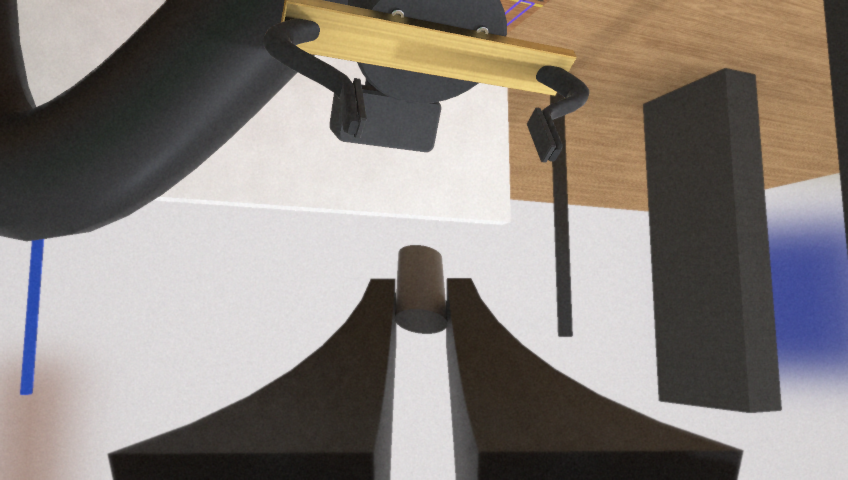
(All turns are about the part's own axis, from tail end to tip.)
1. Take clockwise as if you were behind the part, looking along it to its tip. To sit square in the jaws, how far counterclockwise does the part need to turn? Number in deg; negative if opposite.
+10
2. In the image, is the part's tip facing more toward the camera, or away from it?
Away
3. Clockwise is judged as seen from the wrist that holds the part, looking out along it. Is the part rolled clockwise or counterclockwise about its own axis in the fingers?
Clockwise
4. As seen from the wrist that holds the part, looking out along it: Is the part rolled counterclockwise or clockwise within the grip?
Clockwise
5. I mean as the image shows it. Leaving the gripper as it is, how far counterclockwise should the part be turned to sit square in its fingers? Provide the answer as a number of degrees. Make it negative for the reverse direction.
+10
